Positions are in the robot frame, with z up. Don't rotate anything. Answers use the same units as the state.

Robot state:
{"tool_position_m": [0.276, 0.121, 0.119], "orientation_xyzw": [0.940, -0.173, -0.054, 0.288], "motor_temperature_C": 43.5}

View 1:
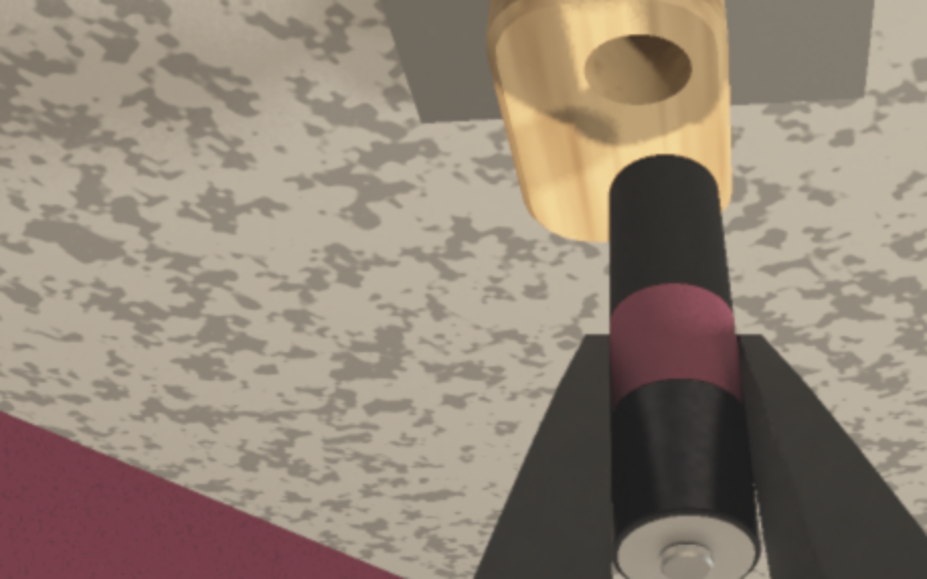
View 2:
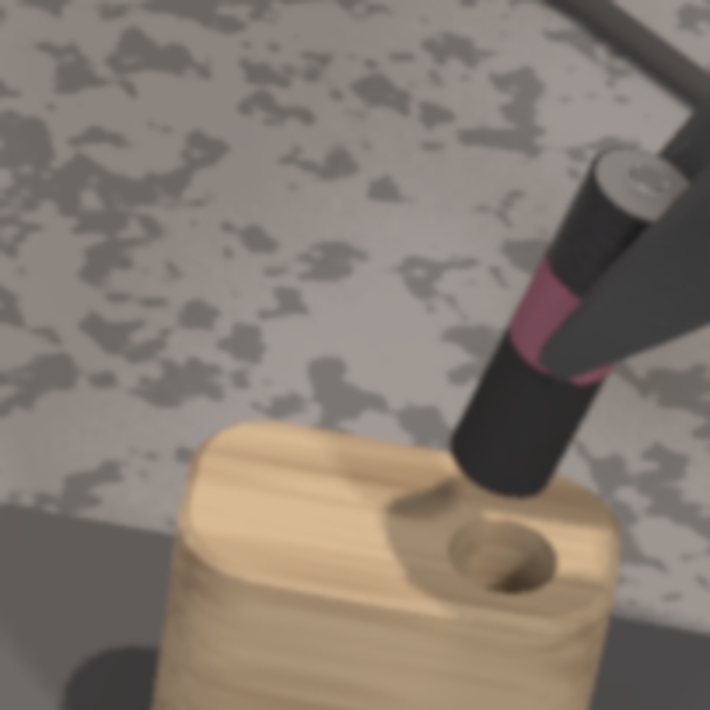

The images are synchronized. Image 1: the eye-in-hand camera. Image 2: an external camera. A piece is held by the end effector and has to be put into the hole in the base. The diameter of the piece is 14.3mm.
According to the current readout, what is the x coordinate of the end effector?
0.276
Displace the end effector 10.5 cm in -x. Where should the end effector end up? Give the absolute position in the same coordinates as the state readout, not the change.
[0.171, 0.121, 0.119]
